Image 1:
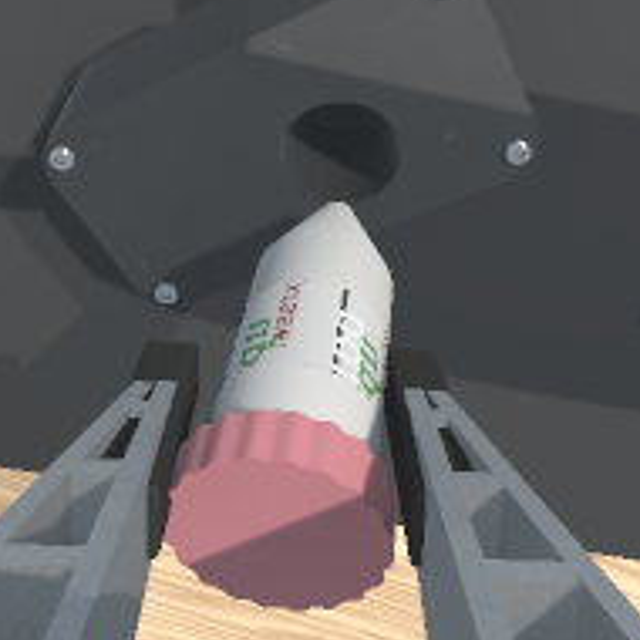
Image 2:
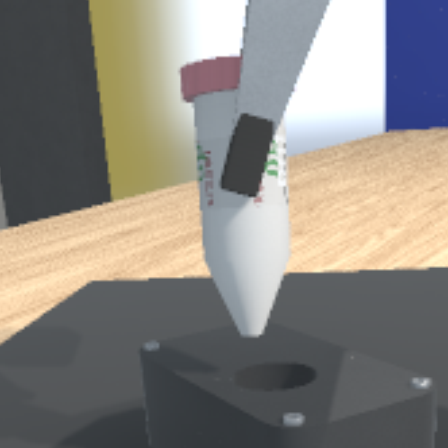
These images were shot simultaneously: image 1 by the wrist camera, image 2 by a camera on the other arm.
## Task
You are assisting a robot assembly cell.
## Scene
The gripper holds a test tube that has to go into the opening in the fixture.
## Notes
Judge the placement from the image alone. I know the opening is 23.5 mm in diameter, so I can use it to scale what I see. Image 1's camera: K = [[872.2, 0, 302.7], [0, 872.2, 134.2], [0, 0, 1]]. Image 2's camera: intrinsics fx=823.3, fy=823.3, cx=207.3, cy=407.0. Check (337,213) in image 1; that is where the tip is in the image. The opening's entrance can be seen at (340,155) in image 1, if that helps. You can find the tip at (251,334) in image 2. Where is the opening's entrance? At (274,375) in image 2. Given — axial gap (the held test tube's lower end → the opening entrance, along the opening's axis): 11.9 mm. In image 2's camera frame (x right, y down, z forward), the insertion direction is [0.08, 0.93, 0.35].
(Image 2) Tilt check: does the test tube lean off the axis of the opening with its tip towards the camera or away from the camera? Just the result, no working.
Towards
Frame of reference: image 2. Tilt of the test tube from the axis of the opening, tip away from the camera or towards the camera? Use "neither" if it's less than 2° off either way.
Towards
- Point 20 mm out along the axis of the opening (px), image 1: (342,216)
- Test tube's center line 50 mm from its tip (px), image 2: (240,138)
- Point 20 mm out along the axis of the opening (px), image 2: (270,303)
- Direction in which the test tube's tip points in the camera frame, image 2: [0.07, 0.97, 0.23]
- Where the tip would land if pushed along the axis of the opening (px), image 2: (254,376)
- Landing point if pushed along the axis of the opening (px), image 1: (336,178)
